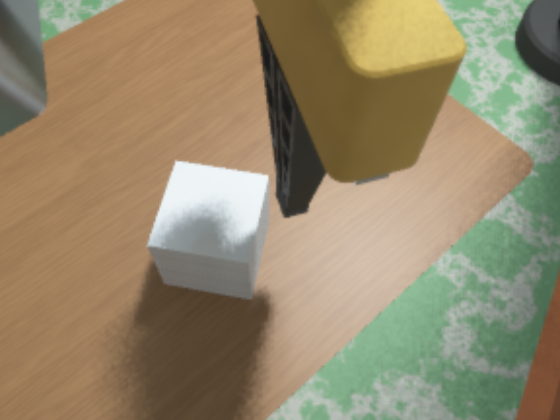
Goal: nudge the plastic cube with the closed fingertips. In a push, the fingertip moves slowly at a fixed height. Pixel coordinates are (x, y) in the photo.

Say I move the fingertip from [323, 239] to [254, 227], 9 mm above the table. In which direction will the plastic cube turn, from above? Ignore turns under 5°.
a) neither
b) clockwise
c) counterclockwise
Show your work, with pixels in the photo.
In the photo, it goes mostly left.
The center of mass is at [214, 231]. Projected to the push's height, it's at [217, 244].
The push's line passes above the center of mass.
Pushing left, above the center of mass, turns it counterclockwise.
Answer: c
